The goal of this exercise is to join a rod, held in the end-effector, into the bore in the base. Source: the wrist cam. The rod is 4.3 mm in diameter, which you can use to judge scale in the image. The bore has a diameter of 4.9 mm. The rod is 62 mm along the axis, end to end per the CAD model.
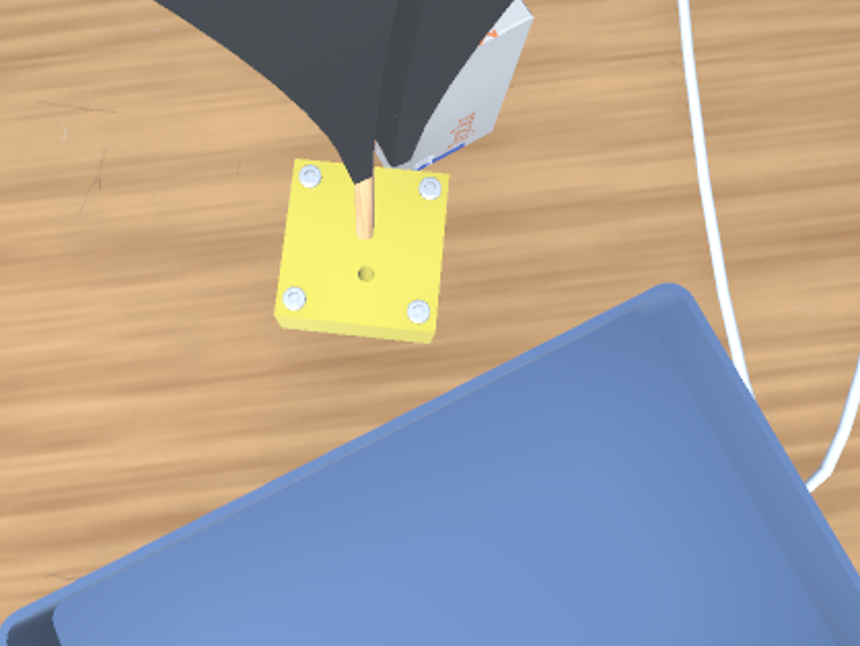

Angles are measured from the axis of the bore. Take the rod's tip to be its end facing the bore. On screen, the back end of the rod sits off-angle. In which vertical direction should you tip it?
Down

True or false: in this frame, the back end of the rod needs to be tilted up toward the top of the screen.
False

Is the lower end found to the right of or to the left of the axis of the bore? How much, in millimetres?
0.0 mm

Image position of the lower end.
(365, 231)

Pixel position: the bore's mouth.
(366, 273)

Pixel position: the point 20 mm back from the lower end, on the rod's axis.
(364, 201)

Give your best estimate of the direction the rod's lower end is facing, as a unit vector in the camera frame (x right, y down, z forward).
[0.01, 0.35, 0.94]

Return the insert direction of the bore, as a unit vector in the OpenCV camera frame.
[0.01, 0.25, 0.97]

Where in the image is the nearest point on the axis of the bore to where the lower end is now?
(365, 231)

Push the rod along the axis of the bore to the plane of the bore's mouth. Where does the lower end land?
(366, 274)
